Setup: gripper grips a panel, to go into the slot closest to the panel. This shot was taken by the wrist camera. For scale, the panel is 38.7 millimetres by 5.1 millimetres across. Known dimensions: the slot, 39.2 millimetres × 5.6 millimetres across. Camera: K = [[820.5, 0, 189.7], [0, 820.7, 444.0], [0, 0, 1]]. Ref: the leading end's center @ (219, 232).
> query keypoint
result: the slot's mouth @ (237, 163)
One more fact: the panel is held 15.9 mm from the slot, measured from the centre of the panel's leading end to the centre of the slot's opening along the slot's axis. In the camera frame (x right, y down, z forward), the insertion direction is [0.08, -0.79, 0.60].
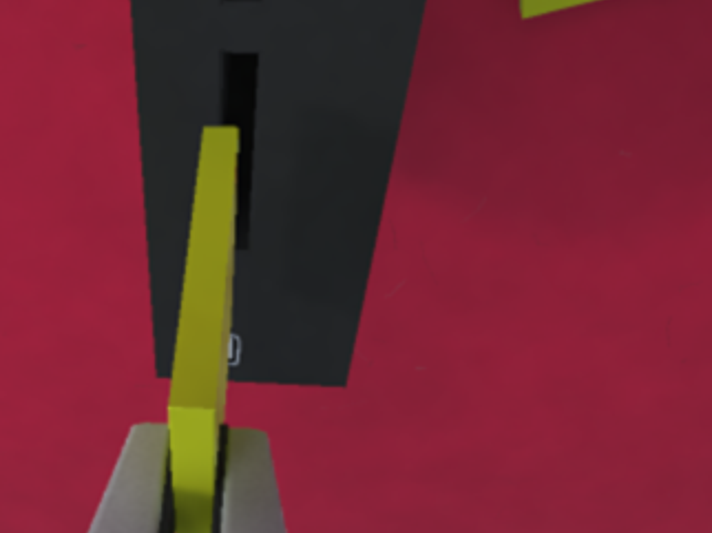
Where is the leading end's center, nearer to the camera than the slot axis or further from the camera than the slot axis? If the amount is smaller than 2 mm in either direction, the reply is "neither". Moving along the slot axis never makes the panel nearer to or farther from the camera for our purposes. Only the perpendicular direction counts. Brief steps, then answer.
Leading end at (219, 232), slot at (237, 163)
Gap along the axis ≈ 15.9 mm
Pushed straight in, it lands at (224, 175)
Its miss has a component of 12.8 px further from the camera
Scale that way ≈ 4.9 px/mm
Offset = 12.8 / 4.9 = 2.6 mm
Final answer: Further
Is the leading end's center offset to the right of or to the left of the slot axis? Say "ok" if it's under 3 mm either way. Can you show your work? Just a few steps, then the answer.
Leading end at (219, 232), slot at (237, 163)
Gap along the axis ≈ 15.9 mm
Pushed straight in, it lands at (224, 175)
Its miss has a component of 11.7 px to the left
Scale that way ≈ 5.61 px/mm
Offset = 11.7 / 5.61 = 2.1 mm
Final answer: ok
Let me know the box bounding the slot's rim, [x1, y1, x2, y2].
[219, 54, 258, 252]
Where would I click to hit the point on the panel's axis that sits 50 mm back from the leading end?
(196, 474)
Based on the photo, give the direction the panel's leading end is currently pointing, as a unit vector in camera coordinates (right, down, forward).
[0.08, -0.79, 0.60]
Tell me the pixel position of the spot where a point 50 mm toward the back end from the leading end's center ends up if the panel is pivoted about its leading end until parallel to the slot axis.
(196, 474)
